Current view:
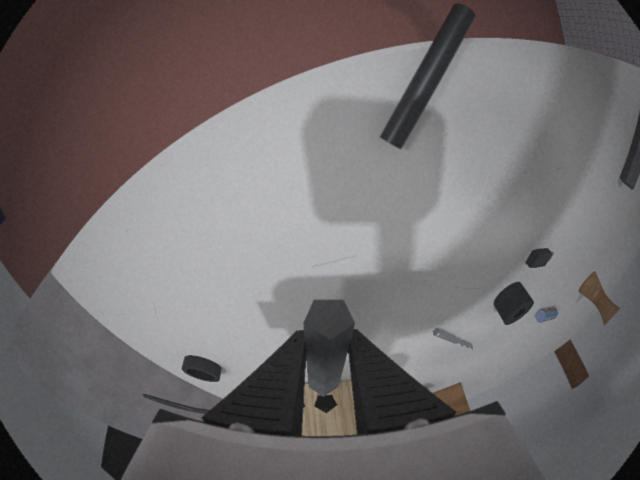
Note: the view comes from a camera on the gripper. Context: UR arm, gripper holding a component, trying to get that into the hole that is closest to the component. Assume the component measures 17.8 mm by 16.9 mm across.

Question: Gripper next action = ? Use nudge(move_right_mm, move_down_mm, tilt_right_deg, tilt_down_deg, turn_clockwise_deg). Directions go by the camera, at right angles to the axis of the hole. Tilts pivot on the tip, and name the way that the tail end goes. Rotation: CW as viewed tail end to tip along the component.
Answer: nudge(-0.2, -2.9, -3, 1, -3)
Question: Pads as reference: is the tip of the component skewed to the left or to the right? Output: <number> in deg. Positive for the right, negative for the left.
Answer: -3
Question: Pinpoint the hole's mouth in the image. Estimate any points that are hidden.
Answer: (325, 402)
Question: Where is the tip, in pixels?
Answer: (323, 382)
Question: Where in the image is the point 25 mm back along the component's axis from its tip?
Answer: (324, 368)
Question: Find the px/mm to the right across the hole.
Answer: 1.2
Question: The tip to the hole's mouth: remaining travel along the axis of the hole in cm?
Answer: Can't tell exactly from nearly end-on: roughly 6.70 to 9.00 cm. A look from the side would settle it.
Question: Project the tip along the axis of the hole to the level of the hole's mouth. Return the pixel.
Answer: (325, 405)
